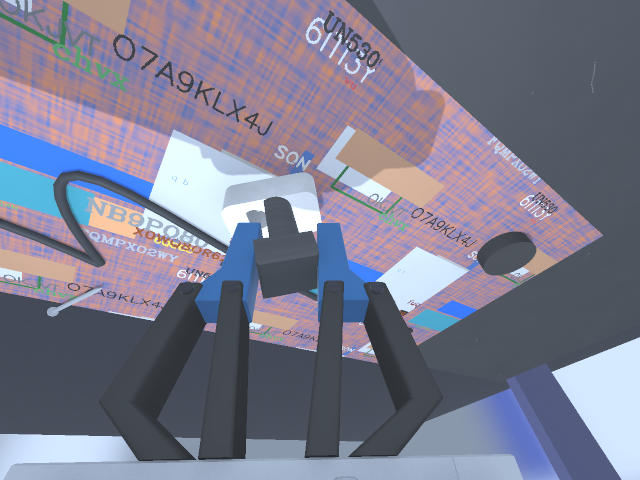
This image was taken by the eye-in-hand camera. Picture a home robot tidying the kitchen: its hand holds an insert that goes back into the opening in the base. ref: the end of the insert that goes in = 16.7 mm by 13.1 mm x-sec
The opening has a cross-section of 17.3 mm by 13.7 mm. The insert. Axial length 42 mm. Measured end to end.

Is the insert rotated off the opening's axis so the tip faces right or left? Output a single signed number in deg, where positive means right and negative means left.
-8
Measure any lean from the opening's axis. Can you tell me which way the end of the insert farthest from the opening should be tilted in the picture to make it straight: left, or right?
Left
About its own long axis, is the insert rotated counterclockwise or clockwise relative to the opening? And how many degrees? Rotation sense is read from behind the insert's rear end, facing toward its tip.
Clockwise, 9°
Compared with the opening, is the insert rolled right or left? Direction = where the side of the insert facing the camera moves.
Right
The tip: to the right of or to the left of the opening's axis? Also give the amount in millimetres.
Right, 10.0 mm
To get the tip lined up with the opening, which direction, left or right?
Left
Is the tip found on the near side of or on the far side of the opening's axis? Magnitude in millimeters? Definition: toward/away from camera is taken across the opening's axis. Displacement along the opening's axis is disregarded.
Near side, 41.2 mm
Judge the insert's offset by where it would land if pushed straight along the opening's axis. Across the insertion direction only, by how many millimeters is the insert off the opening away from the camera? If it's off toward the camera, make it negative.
-41.2 mm
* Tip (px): (274, 210)
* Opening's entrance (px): (256, 219)
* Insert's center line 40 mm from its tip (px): (289, 273)
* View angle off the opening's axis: 41°
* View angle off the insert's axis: 39°
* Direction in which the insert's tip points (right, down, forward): [-0.25, -0.69, 0.68]
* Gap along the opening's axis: 40.1 mm
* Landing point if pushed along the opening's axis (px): (274, 166)
